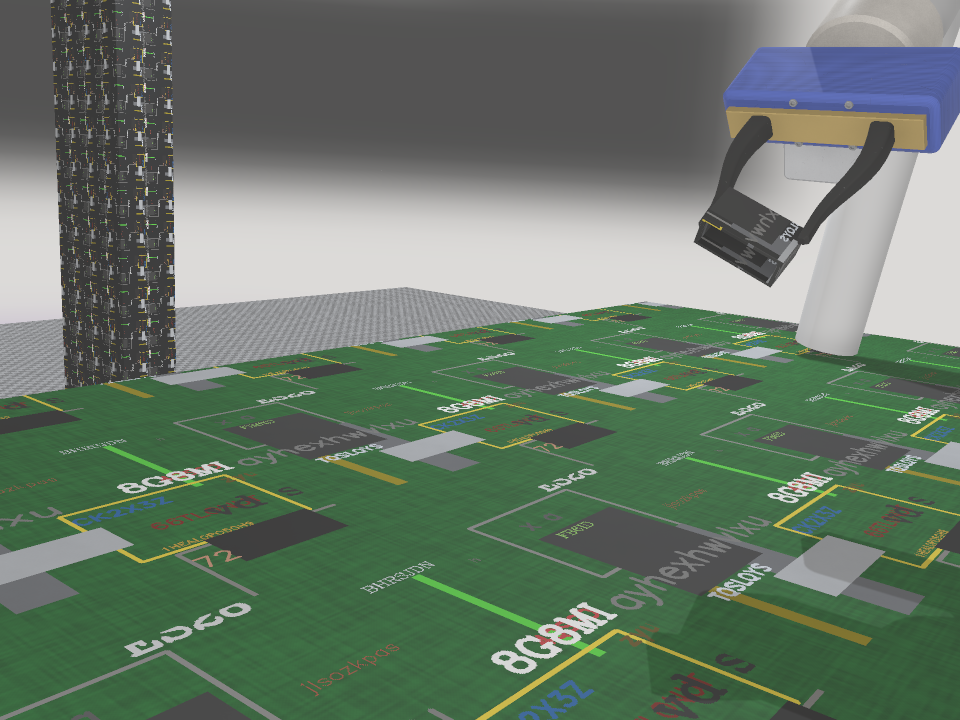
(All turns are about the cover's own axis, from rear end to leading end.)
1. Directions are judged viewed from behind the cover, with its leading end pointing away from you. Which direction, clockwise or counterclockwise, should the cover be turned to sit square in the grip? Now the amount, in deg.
Clockwise, 26°
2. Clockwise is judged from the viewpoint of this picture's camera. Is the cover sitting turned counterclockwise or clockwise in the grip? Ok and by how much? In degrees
Clockwise, 26°
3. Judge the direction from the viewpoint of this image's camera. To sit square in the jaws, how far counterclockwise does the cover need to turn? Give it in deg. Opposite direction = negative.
26
